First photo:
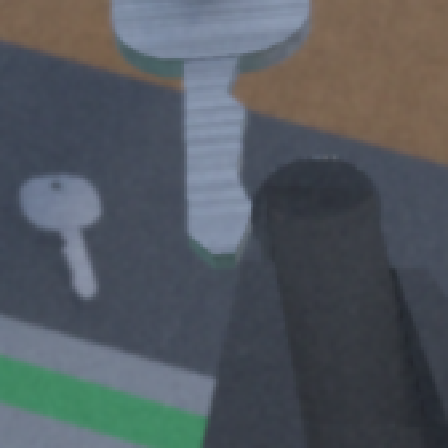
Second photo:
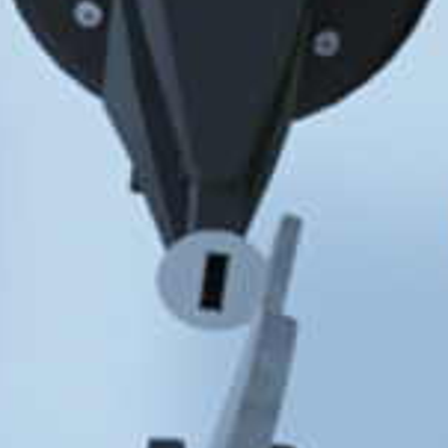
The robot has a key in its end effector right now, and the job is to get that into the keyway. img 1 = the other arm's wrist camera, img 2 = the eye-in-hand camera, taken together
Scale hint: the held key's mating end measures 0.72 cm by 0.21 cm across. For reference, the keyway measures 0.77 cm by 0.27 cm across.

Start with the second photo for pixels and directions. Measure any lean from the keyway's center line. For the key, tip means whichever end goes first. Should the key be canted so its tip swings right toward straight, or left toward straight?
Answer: Left
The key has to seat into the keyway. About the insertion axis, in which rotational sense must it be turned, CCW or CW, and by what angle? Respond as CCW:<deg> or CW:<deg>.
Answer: CCW:10
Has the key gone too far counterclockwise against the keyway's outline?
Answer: No
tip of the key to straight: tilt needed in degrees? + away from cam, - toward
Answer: -2°
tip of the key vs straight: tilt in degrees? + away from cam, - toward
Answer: +2°
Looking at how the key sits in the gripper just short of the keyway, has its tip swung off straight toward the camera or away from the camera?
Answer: Its tip has swung 2° away from the camera.
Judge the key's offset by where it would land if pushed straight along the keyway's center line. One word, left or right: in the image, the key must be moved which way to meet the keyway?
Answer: left
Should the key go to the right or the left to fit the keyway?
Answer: It should go to the left.
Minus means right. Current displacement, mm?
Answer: -8.2 mm
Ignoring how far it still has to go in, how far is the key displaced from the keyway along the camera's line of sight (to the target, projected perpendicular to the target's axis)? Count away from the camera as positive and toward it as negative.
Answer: -7.4 mm
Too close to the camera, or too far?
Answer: Too close.
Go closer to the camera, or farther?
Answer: Farther.
